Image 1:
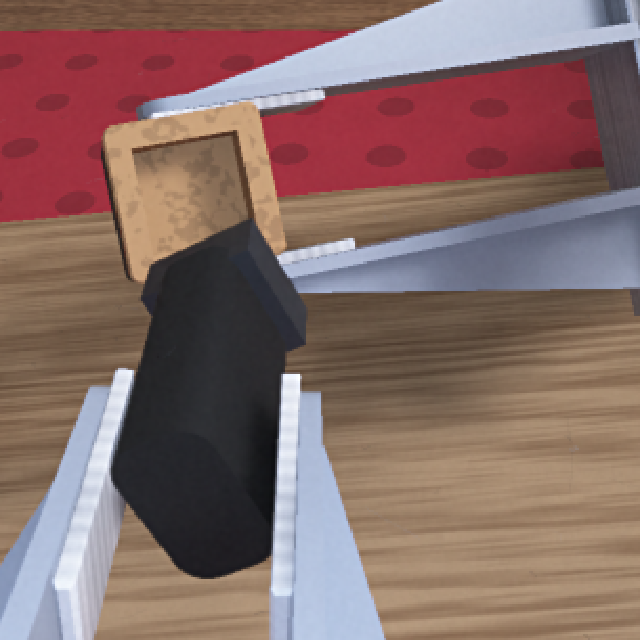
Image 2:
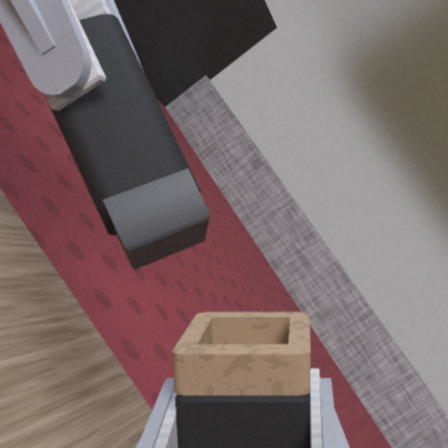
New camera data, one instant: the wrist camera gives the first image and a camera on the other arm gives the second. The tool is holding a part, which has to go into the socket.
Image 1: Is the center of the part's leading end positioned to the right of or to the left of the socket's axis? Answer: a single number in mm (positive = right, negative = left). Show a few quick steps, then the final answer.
Leading end at (229, 283), socket at (195, 191)
Gap along the axis ≈ 17.7 mm
Pushed straight in, it lands at (215, 281)
Its miss has a component of 20.0 px right
Scale that way ≈ 6.13 px/mm
Offset = 20.0 / 6.13 = 3.3 mm
=> 3.3
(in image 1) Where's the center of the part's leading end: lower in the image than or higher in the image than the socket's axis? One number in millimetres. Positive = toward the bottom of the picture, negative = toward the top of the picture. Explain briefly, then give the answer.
Leading end at (229, 283), socket at (195, 191)
Gap along the axis ≈ 17.7 mm
Pushed straight in, it lands at (215, 281)
Its miss has a component of 89.5 px toward the bottom of the picture
Scale that way ≈ 6.13 px/mm
Offset = 89.5 / 6.13 = 14.6 mm
=> 14.6
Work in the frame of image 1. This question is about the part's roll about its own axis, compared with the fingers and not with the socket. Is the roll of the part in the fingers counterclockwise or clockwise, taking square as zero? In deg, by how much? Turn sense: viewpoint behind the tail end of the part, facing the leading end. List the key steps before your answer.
Across its leading end, its midline runs from (183, 304) to (277, 261)
Square in the fingers, that would run from (175, 282) to (284, 284)
So it's rolled about 29° counterclockwise
=> 29 deg counterclockwise
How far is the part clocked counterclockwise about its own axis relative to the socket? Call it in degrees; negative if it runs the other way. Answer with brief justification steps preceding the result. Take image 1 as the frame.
Across its leading end, its midline runs from (183, 304) to (277, 261)
Matched to the socket, that would run from (176, 290) to (283, 276)
So it's rolled about 19° counterclockwise
=> 19
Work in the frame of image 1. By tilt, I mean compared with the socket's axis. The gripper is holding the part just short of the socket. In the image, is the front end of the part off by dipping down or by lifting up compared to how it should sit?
up
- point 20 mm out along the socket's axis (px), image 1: (209, 182)
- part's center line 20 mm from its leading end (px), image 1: (217, 361)
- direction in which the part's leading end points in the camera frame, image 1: [0.04, -0.48, 0.88]
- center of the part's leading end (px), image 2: (170, 245)
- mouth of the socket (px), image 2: (247, 329)
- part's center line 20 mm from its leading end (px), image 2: (129, 158)
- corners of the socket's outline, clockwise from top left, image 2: (211, 317), (290, 317), (288, 344), (197, 344)
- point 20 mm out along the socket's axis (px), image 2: (245, 234)
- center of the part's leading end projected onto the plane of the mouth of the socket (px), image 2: (175, 330)
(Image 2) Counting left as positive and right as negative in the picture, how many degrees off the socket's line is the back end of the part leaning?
23°
